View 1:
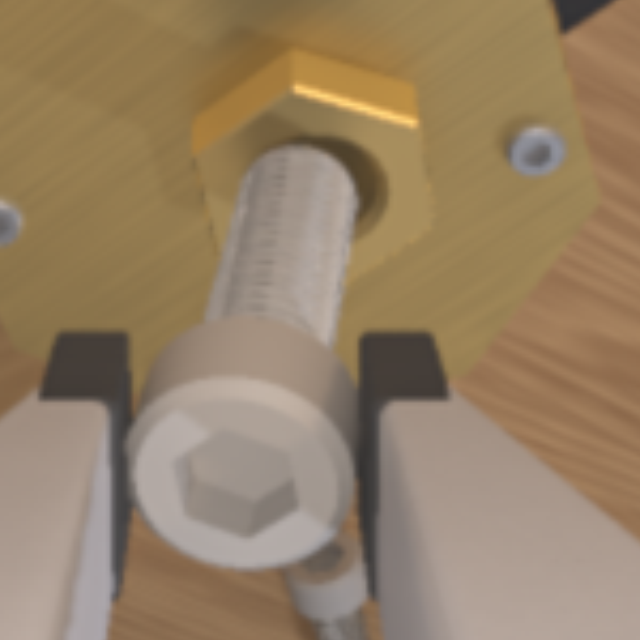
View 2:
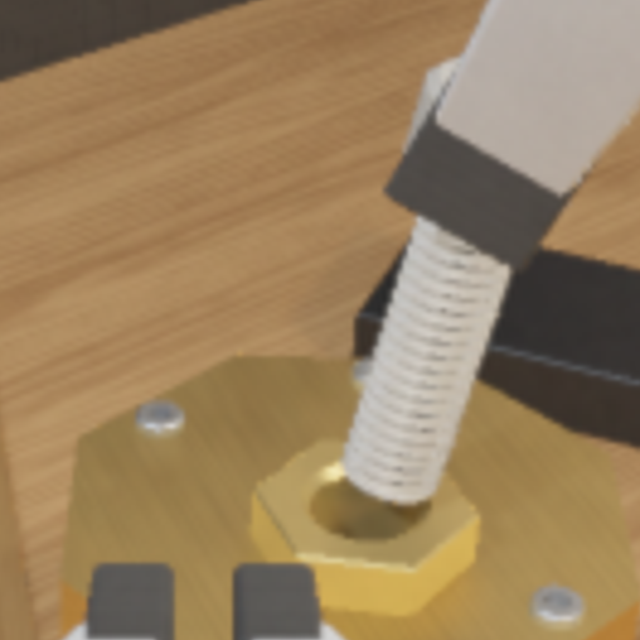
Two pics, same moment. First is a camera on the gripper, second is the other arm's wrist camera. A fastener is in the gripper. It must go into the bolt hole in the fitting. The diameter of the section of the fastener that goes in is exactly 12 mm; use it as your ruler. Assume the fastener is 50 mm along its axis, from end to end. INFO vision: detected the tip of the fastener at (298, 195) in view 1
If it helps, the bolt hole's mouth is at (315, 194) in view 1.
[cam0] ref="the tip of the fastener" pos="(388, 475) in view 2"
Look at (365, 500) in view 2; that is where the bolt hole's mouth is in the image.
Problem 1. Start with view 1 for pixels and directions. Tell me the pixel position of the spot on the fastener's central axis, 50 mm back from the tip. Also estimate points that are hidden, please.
(235, 484)
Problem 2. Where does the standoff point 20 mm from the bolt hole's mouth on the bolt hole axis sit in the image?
(321, 319)
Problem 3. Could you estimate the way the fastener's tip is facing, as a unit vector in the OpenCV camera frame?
[0.12, -0.47, 0.87]
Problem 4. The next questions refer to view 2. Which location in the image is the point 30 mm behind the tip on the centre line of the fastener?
(460, 255)
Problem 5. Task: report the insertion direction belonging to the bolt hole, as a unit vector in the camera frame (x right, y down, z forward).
[-0.02, 0.80, 0.60]
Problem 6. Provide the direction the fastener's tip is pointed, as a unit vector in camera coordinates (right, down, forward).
[-0.22, 0.82, 0.54]
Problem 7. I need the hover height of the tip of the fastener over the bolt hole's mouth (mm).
3 mm
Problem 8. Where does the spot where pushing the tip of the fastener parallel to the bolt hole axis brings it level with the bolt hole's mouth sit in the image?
(386, 495)
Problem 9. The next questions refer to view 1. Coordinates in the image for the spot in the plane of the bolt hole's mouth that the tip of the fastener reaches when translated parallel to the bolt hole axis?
(297, 178)
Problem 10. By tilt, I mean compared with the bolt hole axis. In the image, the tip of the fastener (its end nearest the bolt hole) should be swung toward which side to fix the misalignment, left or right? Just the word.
left
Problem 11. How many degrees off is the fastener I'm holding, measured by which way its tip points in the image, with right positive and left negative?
7°
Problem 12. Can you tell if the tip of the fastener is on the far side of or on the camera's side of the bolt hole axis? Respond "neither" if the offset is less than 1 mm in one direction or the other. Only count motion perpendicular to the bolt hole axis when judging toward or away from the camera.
Camera's side
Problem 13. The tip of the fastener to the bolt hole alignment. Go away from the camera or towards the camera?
Away
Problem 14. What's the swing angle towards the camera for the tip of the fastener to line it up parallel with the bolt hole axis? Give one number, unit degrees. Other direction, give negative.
10
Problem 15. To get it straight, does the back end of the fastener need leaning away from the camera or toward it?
Away from the camera
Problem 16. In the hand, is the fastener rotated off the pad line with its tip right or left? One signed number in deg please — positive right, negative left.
7
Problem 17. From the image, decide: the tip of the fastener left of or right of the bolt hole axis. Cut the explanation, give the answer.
Left
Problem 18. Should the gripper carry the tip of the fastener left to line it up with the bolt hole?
No
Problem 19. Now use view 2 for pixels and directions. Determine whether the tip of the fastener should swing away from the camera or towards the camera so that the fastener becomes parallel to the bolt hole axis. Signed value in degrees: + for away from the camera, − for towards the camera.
5
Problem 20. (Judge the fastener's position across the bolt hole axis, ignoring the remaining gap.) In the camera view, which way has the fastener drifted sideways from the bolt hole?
To the right
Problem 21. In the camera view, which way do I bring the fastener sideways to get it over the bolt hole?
To the left
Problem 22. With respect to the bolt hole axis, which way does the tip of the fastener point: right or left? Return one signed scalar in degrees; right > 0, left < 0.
-11
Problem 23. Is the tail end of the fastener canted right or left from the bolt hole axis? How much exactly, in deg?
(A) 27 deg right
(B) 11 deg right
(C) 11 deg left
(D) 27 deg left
B
